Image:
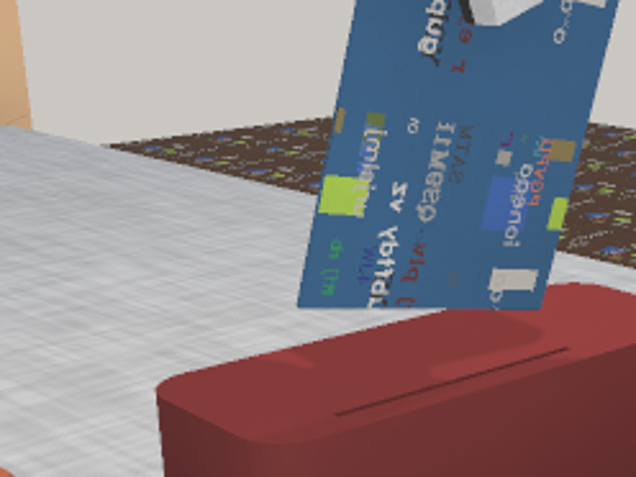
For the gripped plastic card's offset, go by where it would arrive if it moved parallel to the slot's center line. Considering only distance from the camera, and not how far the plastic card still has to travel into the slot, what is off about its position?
It is too close to the camera

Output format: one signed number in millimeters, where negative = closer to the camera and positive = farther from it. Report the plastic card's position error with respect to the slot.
-5.6

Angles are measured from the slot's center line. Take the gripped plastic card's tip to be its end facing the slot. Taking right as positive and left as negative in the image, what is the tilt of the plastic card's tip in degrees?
-13°

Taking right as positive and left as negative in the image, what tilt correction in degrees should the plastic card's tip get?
13°

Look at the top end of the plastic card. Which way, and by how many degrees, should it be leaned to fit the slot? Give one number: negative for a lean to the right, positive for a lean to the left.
+13°

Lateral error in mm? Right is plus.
-5.5 mm

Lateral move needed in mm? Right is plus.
5.5 mm

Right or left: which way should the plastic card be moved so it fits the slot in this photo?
right

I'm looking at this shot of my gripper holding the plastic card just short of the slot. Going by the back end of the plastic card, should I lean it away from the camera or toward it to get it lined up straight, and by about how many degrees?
Toward the camera, 2°

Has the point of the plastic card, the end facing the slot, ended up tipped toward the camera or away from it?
Toward the camera
